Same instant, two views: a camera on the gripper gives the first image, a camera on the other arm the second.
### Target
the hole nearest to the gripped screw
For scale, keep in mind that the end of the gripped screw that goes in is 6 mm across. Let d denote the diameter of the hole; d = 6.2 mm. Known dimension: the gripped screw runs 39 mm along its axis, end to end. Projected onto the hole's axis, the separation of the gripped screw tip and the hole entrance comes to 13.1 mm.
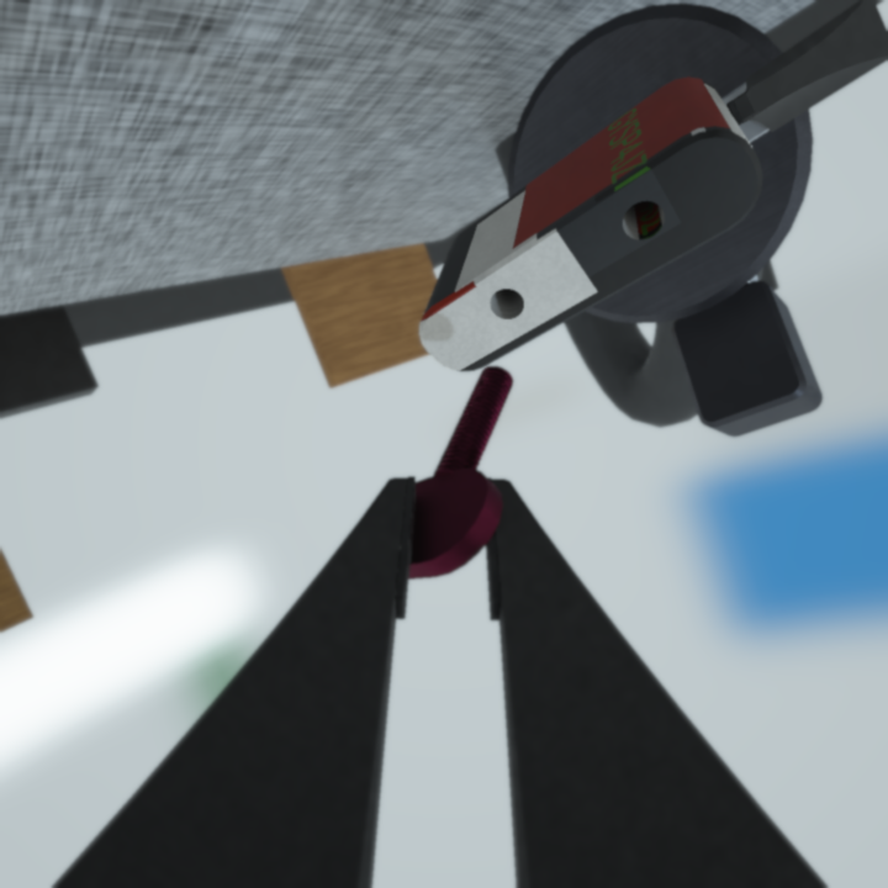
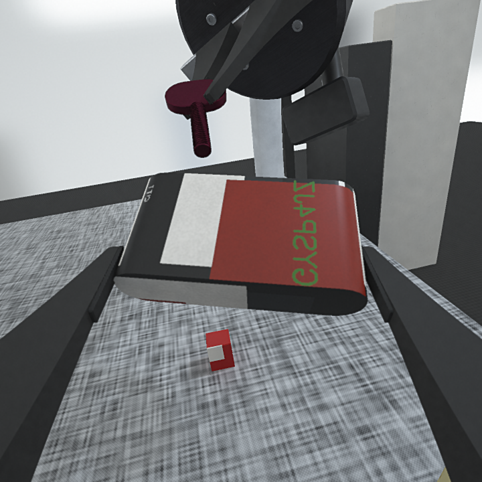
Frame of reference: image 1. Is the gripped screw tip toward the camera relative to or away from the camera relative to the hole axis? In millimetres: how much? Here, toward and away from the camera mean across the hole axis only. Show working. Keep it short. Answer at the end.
Image 1: tip at (497, 377), hole at (507, 304)
Image 2: tip at (202, 151), hole at (211, 193)
Let g be the gap along the axis, d the offset away from image 1's camera, and s the offset to the right in image 1
s ≈ 0.9 mm
In image 1 it looks 12.3 mm out along the axis: 0.49 g + 0.87 d - 0.01 s = 12.3
In image 2 it looks 12.6 mm out along the axis: 0.76 g + 0.34 d + 0.56 s = 12.6
Solving: g = 12.8 mm, d = 6.9 mm
Answer: away, 6.9 mm
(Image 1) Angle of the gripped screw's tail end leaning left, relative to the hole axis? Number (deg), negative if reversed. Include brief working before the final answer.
Tip at (497, 377)
30 mm back along its center line: (433, 519)
If it were straight, that would be at (472, 506)
The difference has a component of 36.2 px left
At about 7.21 px/mm, that's 36.2 / 7.21 = 5.0 mm
Its tail end leans asin(5.0 / 30) = 10° that way, so its tip points right
Answer: 10
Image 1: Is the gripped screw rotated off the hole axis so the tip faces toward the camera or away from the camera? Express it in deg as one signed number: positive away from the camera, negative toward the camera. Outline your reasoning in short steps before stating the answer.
If it were straight, the gripped screw would be seen about 36° from end-on
It's seen about 47° from end-on
Its tail end leans 47 - 36 = 11° away from the camera, so its tip points toward the camera
Answer: -11
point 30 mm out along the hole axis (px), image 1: (485, 407)
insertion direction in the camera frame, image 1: [0.18, -0.66, 0.73]
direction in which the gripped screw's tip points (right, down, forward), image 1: [0.35, -0.74, 0.57]
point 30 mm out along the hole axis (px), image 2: (223, 132)
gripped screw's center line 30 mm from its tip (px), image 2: (196, 97)
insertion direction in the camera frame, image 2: [-0.10, 0.83, -0.55]
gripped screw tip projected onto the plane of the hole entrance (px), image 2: (195, 180)
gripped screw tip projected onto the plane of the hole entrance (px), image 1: (505, 336)
